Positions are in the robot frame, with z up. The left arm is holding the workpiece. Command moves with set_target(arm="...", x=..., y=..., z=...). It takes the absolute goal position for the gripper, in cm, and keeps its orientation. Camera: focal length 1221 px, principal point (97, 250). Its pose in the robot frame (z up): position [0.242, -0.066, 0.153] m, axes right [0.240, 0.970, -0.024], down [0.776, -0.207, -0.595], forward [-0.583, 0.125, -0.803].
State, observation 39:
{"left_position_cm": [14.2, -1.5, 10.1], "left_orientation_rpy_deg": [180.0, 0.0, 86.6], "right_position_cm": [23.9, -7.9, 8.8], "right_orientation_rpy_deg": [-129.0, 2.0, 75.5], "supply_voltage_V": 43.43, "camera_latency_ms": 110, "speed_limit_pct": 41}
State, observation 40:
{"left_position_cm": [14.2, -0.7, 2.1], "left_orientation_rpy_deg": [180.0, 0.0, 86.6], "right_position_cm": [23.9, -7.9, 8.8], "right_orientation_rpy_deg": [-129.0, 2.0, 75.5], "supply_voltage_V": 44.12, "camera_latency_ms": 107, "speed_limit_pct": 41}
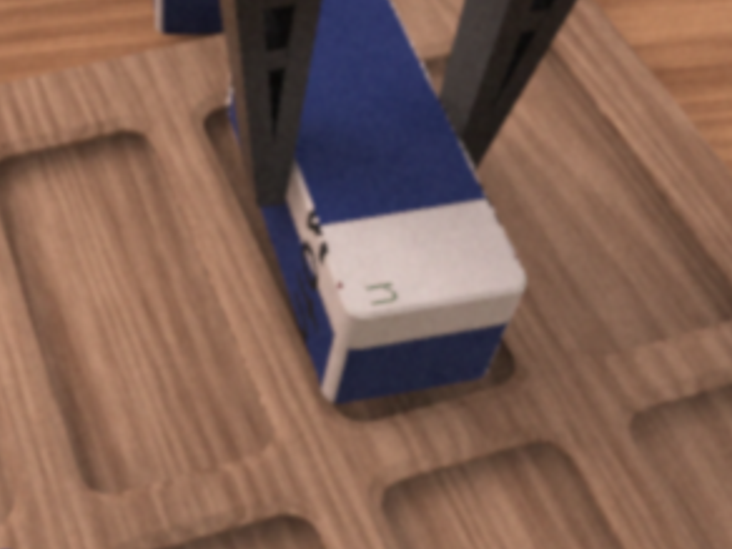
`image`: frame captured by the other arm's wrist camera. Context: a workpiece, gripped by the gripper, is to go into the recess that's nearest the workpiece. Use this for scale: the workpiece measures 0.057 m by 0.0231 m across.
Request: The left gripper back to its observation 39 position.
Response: set_target(arm="left", x=14.2, y=-1.5, z=10.1)
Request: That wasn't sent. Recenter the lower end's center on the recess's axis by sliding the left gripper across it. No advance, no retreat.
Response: set_target(arm="left", x=14.1, y=-0.6, z=2.1)
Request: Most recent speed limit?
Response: 41%
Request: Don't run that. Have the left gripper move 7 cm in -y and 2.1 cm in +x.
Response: set_target(arm="left", x=16.3, y=-7.7, z=2.1)
